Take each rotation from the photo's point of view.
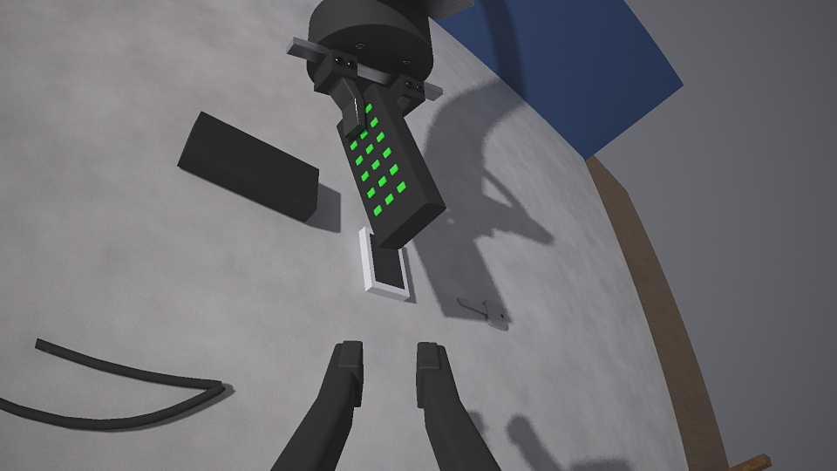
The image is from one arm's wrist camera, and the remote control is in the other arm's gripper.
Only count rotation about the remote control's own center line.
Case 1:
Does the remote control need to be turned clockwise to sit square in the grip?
No
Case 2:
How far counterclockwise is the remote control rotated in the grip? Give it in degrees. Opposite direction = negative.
-8
